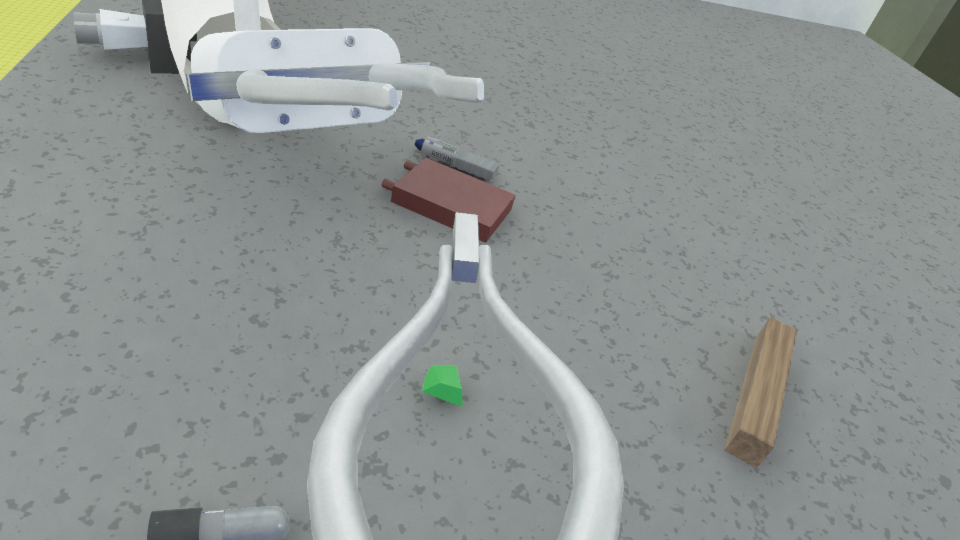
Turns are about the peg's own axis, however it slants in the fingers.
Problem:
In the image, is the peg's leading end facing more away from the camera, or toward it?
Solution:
away
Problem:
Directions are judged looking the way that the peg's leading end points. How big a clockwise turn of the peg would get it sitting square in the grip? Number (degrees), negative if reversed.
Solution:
-7
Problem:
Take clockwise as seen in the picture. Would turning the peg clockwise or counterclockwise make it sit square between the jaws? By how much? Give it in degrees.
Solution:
counterclockwise, 7°
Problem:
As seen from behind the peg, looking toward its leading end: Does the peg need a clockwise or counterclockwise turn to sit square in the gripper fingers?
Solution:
counterclockwise
